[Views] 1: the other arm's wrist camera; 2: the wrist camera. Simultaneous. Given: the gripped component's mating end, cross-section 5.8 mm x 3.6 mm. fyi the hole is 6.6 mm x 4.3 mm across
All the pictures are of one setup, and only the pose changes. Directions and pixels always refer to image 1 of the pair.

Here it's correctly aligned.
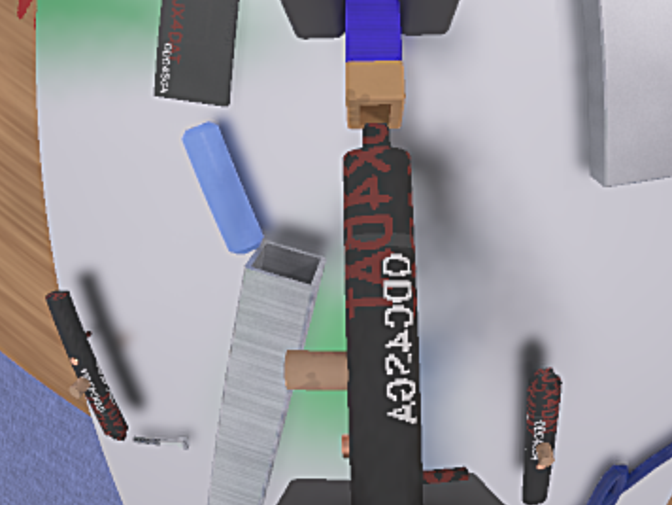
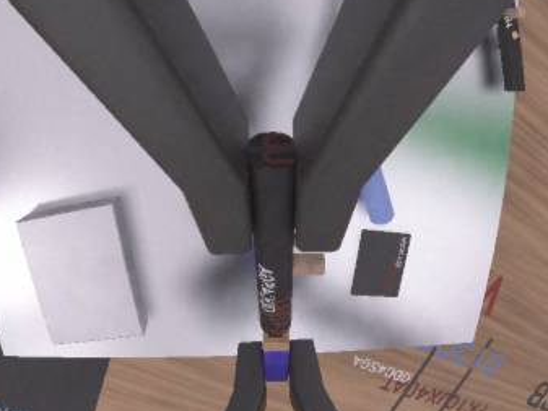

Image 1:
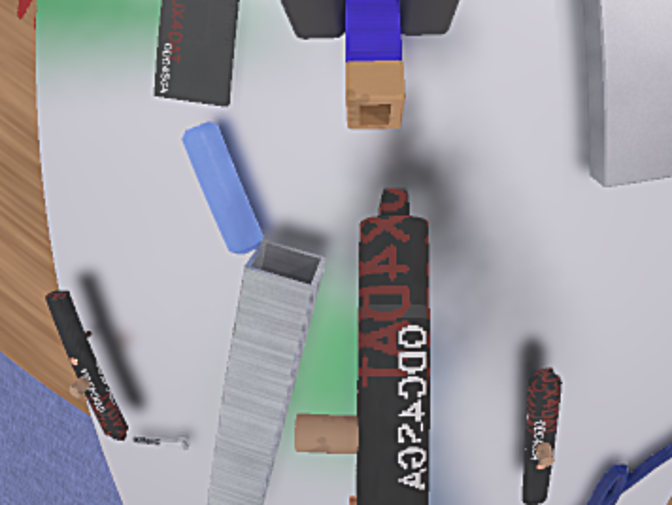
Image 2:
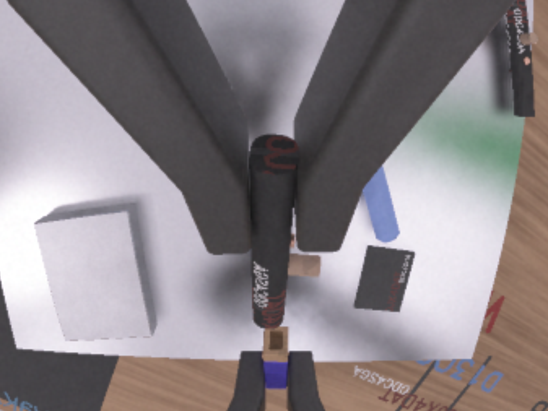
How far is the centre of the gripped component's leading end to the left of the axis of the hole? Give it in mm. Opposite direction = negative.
-2.1

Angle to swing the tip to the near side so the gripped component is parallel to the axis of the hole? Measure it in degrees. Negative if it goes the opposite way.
2

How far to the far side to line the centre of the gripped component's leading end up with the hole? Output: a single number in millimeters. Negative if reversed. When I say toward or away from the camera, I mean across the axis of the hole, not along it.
-2.4

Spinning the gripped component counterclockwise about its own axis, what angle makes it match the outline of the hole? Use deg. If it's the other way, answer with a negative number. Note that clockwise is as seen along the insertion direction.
2

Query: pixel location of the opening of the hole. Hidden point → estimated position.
(374, 115)
